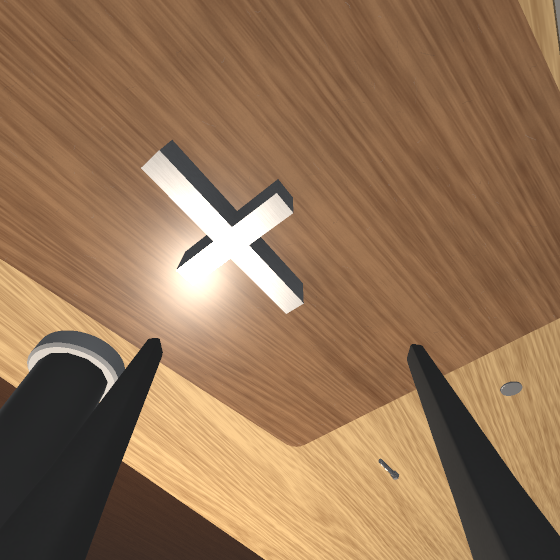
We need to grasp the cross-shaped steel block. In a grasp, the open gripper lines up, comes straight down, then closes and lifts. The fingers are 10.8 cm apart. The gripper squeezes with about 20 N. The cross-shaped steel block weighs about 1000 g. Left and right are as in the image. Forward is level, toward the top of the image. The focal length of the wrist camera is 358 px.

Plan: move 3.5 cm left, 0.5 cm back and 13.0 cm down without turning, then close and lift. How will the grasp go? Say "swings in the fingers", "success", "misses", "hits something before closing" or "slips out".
success

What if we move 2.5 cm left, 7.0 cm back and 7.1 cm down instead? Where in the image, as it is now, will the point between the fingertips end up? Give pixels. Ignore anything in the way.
(249, 347)

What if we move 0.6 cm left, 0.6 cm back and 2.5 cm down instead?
(273, 321)
